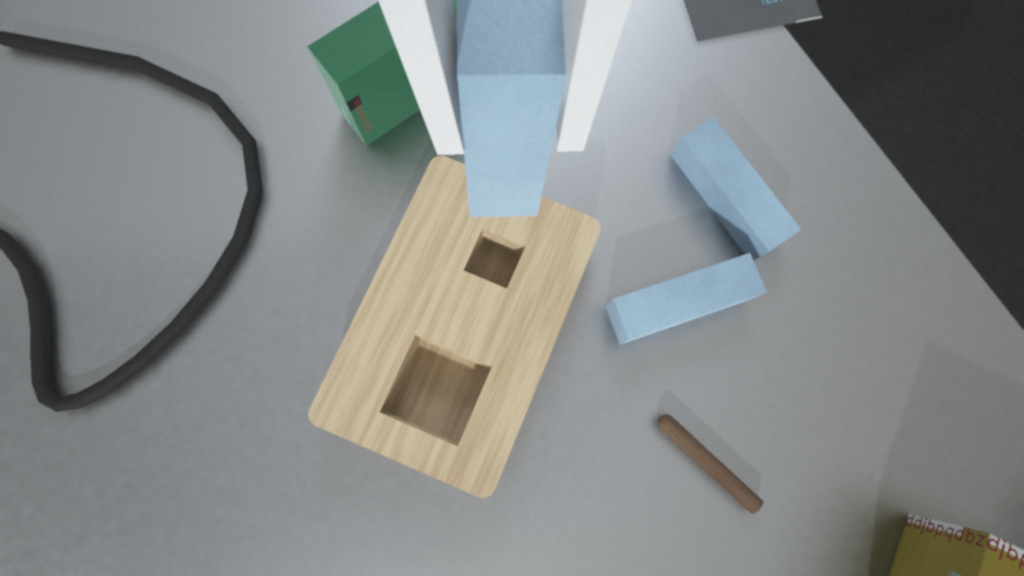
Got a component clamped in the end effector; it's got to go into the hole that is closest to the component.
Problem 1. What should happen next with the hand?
Swing the component's top 3° down in the image, pivoting on its bottom. Turn it 25° clockwise, as seen from its top. Shift the component 2.1 mm left and 0.6 mm up in the image. Then guide it straight in.

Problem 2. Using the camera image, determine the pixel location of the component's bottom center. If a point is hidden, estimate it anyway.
[502, 185]

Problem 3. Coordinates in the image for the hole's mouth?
[494, 258]

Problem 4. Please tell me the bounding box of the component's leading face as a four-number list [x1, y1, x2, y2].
[469, 154, 537, 216]

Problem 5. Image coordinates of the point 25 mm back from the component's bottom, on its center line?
[505, 139]

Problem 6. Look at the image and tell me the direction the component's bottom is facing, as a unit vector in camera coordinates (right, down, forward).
[-0.05, 0.25, 0.97]

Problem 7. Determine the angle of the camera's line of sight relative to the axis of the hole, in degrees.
15

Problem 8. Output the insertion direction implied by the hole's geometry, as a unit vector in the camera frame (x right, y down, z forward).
[-0.04, 0.20, 0.98]

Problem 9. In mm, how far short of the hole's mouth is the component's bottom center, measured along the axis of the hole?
Can't tell exactly from nearly end-on: about 60 to 85 mm. A side view would settle it.

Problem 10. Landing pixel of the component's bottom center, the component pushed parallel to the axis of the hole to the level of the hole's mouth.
[499, 259]

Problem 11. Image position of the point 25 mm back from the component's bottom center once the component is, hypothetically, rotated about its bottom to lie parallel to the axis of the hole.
[504, 144]

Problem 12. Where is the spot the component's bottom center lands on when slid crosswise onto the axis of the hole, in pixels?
[495, 182]
